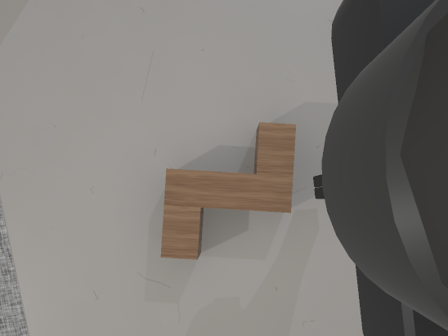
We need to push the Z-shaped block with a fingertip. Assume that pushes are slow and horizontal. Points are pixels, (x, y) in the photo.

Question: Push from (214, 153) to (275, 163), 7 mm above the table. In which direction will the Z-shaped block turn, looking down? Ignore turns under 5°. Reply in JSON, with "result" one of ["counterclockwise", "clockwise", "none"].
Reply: {"result": "clockwise"}
